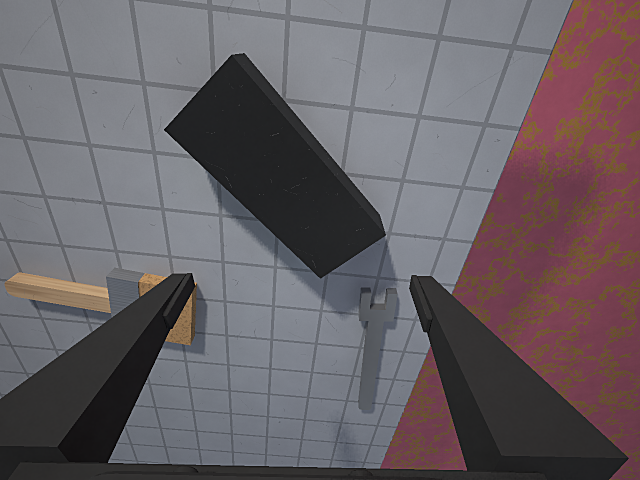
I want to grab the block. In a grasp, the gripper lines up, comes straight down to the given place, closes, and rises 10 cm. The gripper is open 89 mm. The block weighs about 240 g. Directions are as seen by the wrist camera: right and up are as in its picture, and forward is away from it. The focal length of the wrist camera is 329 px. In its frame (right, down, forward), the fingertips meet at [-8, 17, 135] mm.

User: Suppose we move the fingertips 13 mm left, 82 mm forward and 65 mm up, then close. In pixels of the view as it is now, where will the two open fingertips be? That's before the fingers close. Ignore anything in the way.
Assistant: [221, 166] and [355, 166]

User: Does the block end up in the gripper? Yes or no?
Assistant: No
